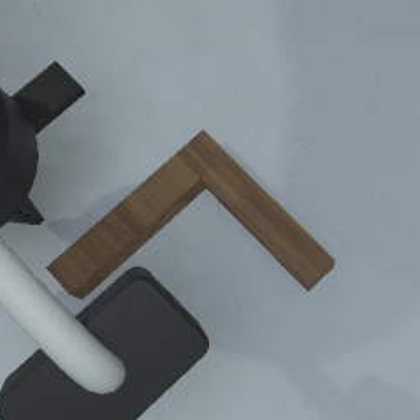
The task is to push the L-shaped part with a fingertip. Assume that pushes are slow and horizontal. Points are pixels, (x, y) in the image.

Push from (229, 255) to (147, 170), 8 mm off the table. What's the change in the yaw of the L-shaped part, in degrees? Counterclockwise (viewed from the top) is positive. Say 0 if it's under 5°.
0
